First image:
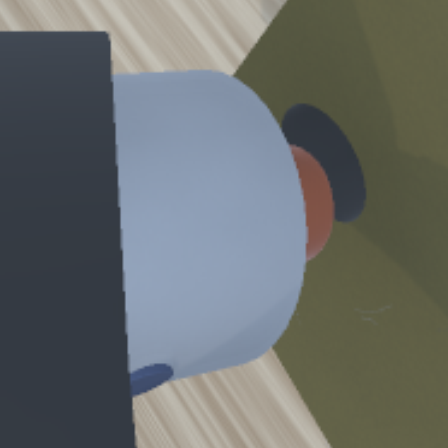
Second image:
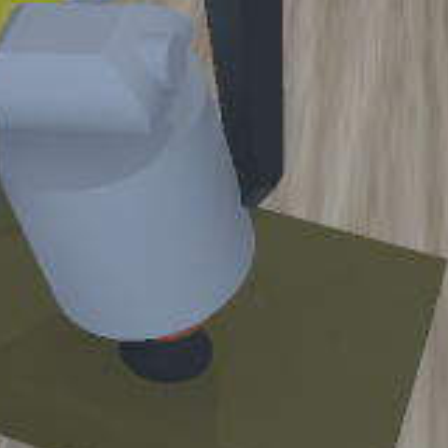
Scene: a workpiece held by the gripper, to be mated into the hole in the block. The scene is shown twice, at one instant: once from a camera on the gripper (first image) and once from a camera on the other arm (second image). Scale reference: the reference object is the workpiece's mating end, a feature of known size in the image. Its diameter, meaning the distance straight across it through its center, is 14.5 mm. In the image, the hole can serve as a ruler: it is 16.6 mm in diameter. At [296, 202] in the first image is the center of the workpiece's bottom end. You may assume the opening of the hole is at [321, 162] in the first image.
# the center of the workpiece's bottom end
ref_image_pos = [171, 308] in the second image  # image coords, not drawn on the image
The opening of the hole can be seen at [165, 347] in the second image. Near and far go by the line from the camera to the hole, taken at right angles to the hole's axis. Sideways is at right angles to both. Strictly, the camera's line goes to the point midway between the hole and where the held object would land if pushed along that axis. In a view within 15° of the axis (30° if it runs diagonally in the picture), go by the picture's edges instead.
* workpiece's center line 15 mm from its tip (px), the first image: [202, 215]
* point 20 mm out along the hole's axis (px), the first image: [200, 228]
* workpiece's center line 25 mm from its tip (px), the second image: [133, 210]
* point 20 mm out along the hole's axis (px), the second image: [174, 260]
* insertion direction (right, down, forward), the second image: [-0.03, 0.81, 0.59]
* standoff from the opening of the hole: 6.7 mm
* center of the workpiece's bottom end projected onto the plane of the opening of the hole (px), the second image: [168, 336]
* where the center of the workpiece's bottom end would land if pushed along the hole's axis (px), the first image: [335, 180]

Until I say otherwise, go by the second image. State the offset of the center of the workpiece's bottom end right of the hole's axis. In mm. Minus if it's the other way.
+0.3

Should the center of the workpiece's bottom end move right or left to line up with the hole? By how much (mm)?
0.3 mm left

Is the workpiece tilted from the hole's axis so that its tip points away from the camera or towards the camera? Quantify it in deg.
9° away

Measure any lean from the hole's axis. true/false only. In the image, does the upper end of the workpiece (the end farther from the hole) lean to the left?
true

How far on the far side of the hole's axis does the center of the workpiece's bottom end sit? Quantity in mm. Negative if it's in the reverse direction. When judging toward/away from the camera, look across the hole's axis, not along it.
+2.9

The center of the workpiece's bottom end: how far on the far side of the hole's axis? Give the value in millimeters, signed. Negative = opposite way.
+2.9

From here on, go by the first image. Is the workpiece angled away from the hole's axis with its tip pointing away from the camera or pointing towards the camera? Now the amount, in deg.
13° away

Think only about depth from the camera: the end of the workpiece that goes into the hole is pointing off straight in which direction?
Away from the camera
